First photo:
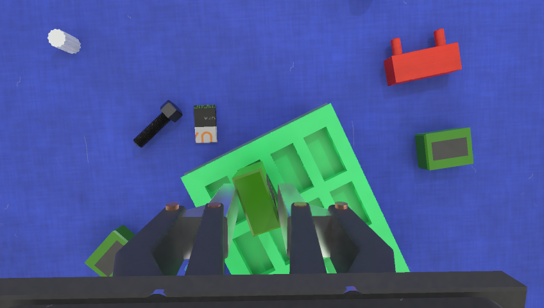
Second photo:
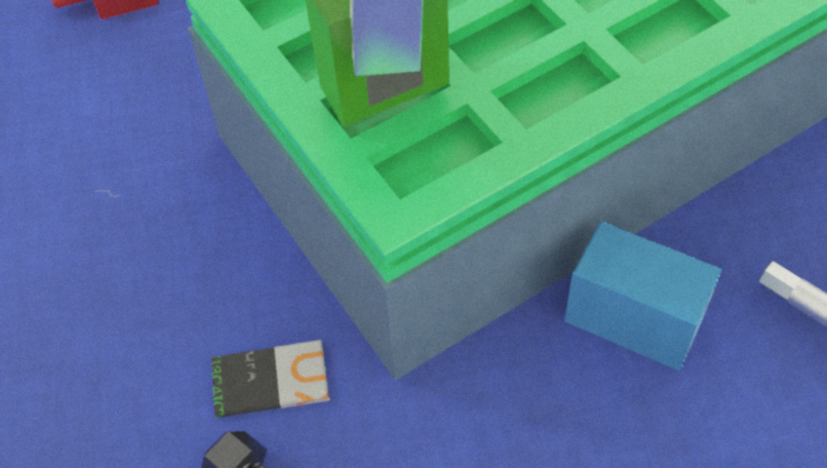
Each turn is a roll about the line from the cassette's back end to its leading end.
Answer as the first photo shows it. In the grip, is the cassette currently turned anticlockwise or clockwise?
anticlockwise
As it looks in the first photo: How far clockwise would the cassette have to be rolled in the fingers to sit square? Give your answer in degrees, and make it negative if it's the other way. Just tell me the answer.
19
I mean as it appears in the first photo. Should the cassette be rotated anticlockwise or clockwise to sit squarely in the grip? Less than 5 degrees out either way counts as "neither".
clockwise
